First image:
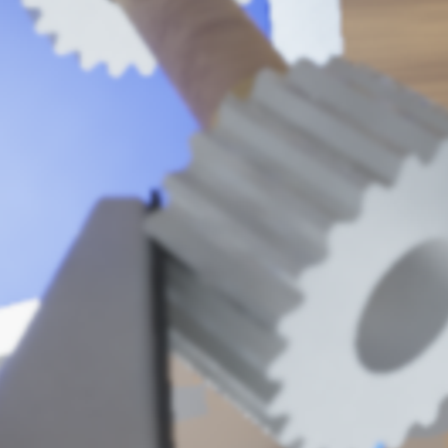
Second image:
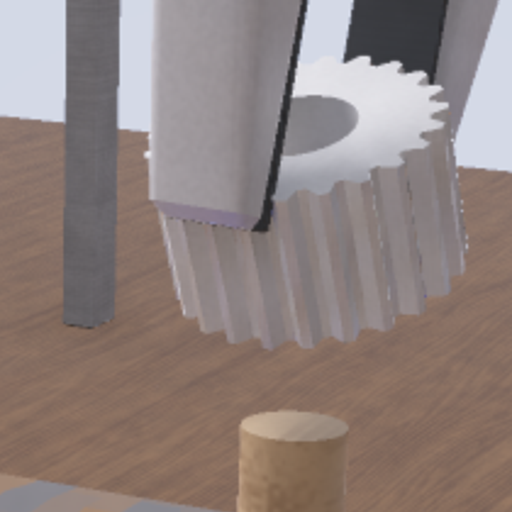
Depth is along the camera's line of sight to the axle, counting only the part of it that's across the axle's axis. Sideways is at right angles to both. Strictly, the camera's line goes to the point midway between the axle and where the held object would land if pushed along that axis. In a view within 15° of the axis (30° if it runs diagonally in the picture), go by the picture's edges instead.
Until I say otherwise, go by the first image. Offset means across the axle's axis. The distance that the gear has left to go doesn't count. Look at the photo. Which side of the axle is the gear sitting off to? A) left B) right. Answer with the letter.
A
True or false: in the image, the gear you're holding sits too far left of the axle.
True
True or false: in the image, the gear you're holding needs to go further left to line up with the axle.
False
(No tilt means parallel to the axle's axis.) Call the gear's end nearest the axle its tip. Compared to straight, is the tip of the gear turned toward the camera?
Yes
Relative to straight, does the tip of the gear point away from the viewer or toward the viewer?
toward
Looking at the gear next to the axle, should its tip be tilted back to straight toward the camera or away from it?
Its tip should be tilted back away from the camera.
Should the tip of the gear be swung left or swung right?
It should be swung right.
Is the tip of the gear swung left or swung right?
It's swung left.
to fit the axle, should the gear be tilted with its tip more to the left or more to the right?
right
